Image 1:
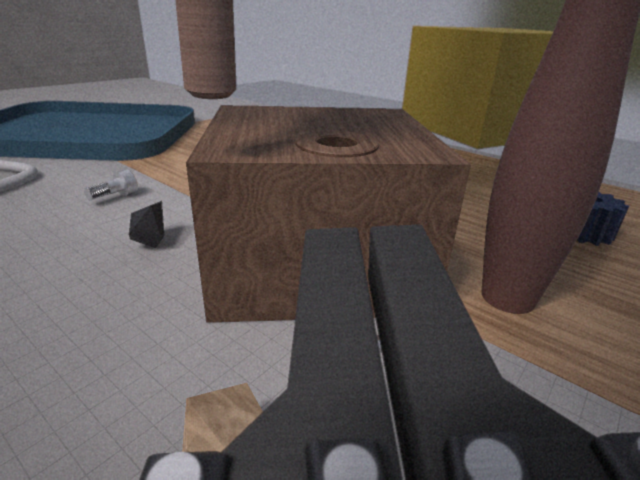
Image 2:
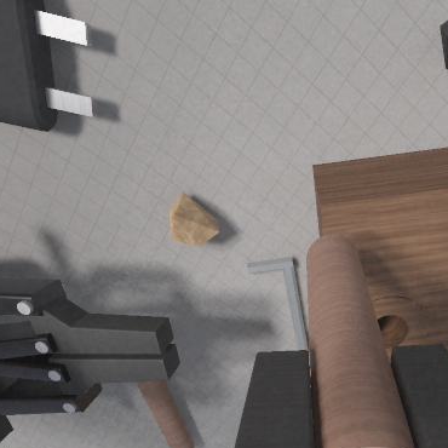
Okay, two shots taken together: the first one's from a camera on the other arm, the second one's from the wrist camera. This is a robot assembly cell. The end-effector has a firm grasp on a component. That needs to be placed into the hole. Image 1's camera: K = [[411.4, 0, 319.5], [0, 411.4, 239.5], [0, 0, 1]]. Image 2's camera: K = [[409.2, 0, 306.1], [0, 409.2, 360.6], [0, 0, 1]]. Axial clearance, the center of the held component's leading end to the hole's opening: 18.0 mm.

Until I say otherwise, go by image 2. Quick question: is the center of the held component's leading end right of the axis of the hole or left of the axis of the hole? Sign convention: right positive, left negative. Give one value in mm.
-10.3
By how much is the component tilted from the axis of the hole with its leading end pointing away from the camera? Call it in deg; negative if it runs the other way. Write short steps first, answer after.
Leading end at (331, 256)
50 mm back along its center line: (349, 364)
If it were straight, that would be at (352, 359)
The difference has a component of 4.1 px farther from the camera
At about 4.37 px/mm, that's 4.1 / 4.37 = 0.9 mm
Its back end leans asin(0.9 / 50) = 1° that way, so its leading end points closer to the camera
Answer: -1
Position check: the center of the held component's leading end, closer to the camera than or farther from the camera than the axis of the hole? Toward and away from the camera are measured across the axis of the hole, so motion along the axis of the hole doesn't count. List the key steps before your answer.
Image 2: leading end at (331, 256), hole at (388, 333)
Image 1: leading end at (211, 95), hole at (337, 140)
Let g be the gap along the axis, d the offset away from image 2's camera, and s the offset to the right in image 2
s ≈ -10.3 mm
In image 2 it looks -25.8 mm out along the axis: 0.56 g + 0.83 d + 0.05 s = -25.8
In image 1 it looks 10.8 mm out along the axis: 0.96 g + 0.09 d + 0.25 s = 10.8
Solving: g = 17.9 mm, d = -42.6 mm
Answer: Closer
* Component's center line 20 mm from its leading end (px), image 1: (205, 15)
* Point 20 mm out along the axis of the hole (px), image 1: (340, 81)
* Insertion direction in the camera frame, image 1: [-0.04, 0.87, 0.49]
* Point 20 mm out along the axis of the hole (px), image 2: (400, 365)
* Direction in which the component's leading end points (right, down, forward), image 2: [-0.02, -0.60, 0.80]
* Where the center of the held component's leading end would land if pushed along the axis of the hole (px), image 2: (327, 235)
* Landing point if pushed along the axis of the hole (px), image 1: (216, 157)
